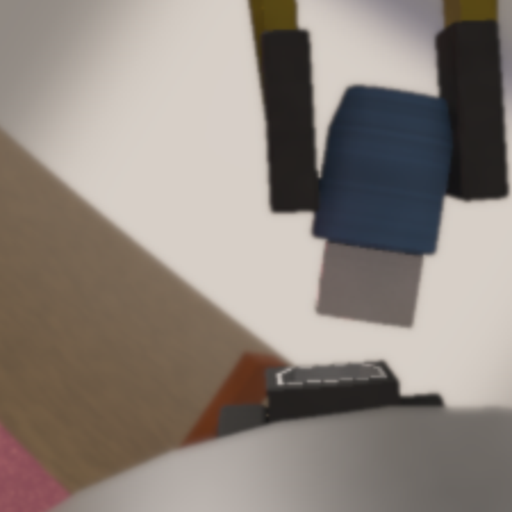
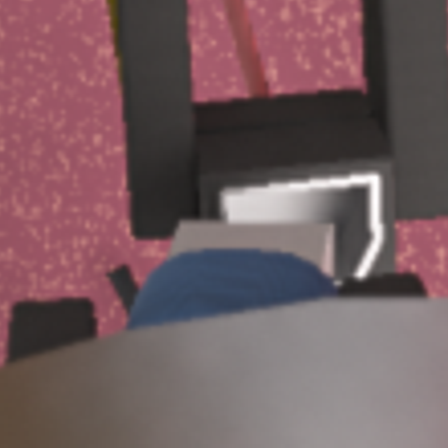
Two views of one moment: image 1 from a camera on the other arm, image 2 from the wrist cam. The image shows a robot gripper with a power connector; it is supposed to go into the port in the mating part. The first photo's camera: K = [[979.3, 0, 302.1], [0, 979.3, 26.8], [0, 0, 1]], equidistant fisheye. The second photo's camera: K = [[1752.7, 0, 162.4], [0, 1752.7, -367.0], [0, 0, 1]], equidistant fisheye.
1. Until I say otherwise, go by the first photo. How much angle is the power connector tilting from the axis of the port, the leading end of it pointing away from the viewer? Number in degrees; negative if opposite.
-4
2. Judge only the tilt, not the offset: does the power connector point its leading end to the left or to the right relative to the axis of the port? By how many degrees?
left, 12 degrees
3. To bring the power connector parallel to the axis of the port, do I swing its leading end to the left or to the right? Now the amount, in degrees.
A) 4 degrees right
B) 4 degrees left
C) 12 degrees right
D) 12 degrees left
C
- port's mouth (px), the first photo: (329, 373)
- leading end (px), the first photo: (360, 319)
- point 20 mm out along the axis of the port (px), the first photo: (322, 237)
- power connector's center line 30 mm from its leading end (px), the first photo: (392, 115)
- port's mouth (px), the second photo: (301, 238)
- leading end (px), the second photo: (258, 270)
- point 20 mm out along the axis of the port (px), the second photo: (328, 328)
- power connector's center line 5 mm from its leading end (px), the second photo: (251, 296)
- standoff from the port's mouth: 7.8 mm
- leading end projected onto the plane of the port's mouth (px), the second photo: (250, 237)
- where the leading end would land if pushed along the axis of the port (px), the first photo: (363, 371)
